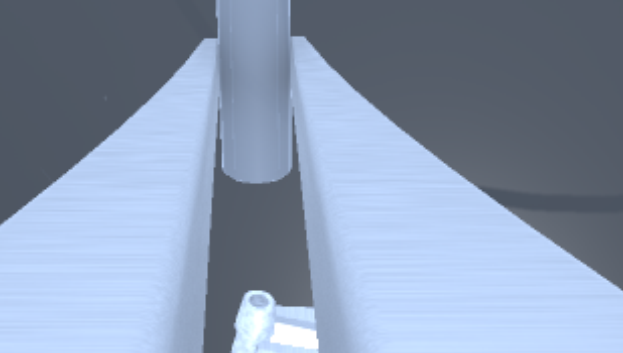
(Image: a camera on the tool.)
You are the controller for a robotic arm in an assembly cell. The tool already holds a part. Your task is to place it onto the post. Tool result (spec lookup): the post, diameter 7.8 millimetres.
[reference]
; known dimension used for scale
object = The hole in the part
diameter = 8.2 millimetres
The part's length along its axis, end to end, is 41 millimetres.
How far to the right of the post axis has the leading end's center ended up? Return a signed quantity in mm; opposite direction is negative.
-4.0

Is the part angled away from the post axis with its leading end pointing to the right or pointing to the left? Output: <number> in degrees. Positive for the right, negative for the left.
8

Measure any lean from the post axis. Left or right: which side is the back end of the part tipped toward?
Left

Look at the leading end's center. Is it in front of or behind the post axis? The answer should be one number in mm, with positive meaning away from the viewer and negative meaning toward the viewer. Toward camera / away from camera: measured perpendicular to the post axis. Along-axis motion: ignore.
3.4

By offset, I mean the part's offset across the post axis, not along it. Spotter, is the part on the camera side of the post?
No

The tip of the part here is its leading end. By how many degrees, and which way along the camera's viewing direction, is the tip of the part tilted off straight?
3° toward the camera

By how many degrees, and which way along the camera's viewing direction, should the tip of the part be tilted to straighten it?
3° away from the camera

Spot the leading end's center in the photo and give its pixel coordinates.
(256, 167)

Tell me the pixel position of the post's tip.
(259, 300)

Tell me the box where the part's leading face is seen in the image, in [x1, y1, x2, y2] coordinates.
[222, 152, 291, 184]

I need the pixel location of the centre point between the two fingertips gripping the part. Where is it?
(254, 59)

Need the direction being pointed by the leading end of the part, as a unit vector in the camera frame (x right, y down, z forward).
[0.03, 0.95, 0.31]

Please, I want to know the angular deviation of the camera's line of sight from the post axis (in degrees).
51 degrees

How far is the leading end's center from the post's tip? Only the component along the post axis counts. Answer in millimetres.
26.9 mm

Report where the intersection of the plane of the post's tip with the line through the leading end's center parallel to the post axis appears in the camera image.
(240, 285)

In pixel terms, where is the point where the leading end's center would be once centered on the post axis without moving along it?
(277, 180)

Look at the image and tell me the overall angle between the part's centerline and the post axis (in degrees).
9 degrees
